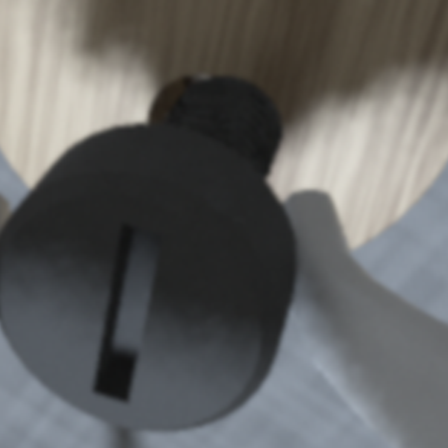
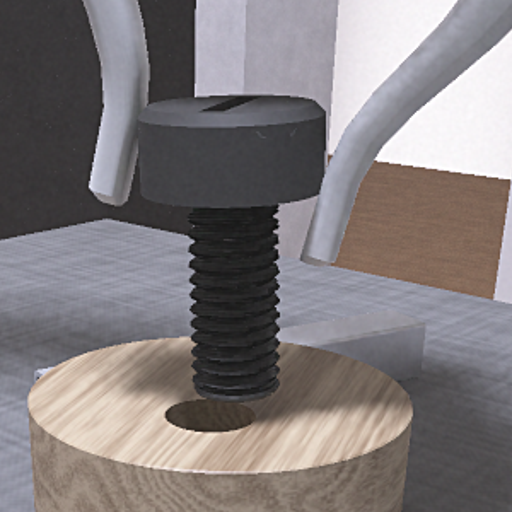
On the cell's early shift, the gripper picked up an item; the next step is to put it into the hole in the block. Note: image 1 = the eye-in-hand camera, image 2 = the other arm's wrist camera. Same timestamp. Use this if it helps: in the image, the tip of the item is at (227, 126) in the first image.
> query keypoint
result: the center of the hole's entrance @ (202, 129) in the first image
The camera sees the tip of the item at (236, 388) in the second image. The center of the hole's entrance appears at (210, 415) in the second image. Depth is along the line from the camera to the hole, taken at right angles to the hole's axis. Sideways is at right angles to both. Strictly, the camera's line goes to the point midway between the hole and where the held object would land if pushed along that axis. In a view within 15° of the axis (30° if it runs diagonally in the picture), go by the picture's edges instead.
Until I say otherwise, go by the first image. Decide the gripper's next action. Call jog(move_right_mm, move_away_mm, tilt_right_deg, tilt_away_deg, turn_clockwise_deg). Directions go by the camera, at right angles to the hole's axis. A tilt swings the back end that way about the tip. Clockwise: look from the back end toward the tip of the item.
jog(-3.8, 5.1, 2, -1, 0)
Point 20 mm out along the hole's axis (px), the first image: (179, 178)
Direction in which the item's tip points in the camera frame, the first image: [0.28, -0.43, 0.86]
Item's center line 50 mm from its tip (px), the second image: (232, 154)
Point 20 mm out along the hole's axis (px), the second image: (212, 328)
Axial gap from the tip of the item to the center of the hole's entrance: 6 mm
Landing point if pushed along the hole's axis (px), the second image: (235, 411)
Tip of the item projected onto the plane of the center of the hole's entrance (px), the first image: (232, 114)
